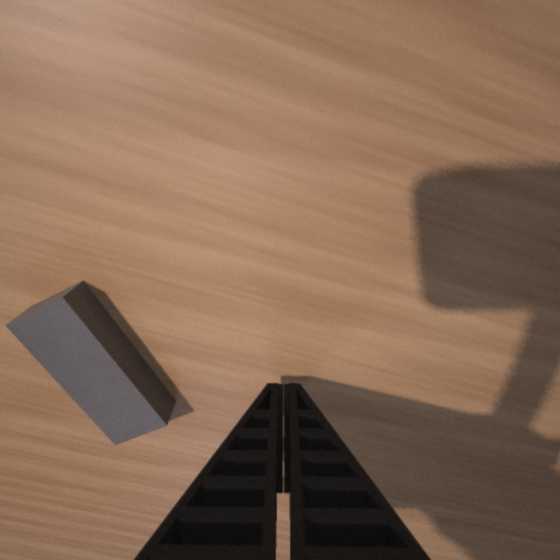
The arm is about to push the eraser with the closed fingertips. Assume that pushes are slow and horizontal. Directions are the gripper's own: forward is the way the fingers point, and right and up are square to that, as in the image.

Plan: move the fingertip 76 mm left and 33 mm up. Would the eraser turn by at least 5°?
Yes

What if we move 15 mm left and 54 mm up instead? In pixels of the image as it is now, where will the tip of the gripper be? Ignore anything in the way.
(238, 267)

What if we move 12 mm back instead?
(283, 424)
